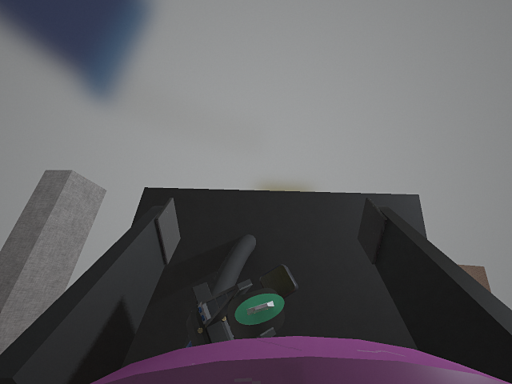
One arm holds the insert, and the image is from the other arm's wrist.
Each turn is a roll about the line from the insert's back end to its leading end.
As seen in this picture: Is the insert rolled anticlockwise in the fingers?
no
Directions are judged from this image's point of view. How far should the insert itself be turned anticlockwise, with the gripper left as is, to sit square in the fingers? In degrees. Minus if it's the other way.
11
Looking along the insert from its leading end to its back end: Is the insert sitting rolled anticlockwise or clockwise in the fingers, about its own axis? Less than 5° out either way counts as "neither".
clockwise
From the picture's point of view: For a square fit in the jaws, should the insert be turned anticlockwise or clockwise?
anticlockwise
